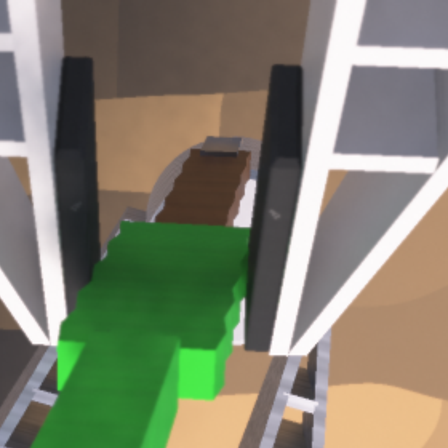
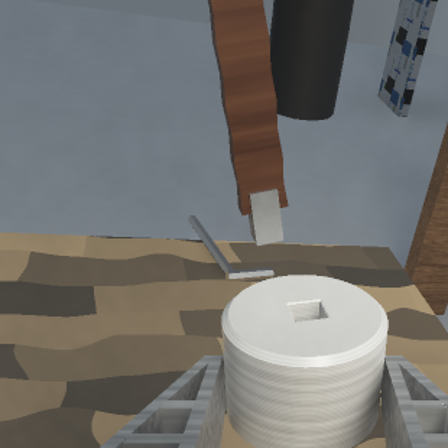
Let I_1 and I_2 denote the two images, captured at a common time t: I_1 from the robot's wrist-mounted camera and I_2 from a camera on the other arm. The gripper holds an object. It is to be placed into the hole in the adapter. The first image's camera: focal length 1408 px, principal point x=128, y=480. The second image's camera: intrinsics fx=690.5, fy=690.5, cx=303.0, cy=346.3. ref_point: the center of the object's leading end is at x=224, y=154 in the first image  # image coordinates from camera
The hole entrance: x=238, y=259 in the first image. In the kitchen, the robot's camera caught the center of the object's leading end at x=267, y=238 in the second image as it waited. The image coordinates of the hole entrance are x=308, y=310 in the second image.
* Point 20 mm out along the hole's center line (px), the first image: x=243, y=319
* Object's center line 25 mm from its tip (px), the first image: x=201, y=209
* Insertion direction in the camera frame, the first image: [0.04, -0.46, 0.88]
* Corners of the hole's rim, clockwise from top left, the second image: x=287, y=303, x=319, y=300, x=328, y=317, x=295, y=321
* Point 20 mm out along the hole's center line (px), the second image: x=312, y=165
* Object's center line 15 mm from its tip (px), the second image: x=253, y=135
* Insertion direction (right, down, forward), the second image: [-0.02, 0.82, 0.57]
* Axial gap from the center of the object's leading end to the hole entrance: 4.3 mm
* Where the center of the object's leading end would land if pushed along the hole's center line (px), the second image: x=267, y=264
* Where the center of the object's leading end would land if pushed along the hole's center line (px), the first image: x=223, y=144
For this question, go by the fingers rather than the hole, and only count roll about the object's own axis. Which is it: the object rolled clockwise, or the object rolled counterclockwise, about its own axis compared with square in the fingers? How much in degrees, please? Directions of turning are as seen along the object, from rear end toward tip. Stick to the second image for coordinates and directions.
1 degree counterclockwise
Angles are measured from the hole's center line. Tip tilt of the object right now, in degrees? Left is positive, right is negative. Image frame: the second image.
-7°
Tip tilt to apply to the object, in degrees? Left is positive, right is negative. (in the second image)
+7°
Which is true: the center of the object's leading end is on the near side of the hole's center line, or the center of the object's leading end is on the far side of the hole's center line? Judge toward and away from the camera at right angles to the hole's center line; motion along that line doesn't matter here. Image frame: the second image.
Far side
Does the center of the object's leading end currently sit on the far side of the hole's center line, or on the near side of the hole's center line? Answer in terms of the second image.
Far side
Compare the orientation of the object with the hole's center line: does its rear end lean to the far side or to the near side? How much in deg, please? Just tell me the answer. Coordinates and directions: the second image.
1 degree to the far side
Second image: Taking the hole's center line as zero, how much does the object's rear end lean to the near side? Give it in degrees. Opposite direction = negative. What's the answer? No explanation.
-1
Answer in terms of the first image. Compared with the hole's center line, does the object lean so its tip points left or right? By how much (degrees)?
6 degrees right
